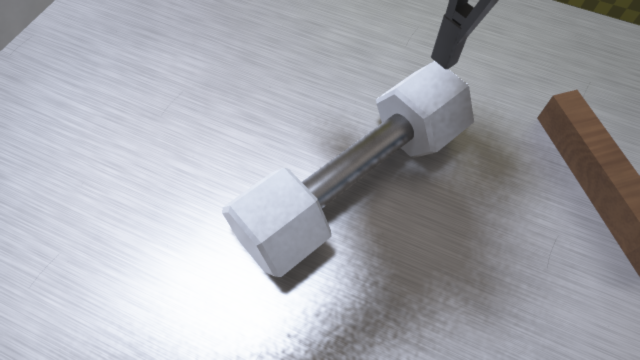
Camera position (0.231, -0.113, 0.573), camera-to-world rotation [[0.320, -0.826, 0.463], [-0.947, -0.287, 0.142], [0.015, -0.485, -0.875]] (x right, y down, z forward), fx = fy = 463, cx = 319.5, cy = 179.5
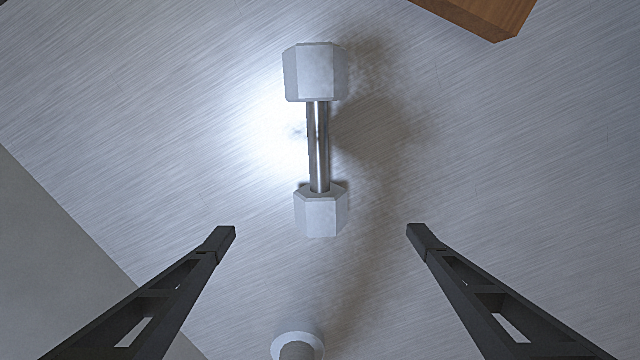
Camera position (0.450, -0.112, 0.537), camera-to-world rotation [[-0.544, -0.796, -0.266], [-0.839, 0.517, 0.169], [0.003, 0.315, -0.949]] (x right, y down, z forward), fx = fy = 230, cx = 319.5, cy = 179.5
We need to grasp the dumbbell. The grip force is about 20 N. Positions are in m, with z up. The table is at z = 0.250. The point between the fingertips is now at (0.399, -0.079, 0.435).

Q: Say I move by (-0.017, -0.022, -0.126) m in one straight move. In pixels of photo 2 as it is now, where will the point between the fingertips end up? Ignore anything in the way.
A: (347, 168)

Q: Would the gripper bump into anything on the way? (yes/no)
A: no
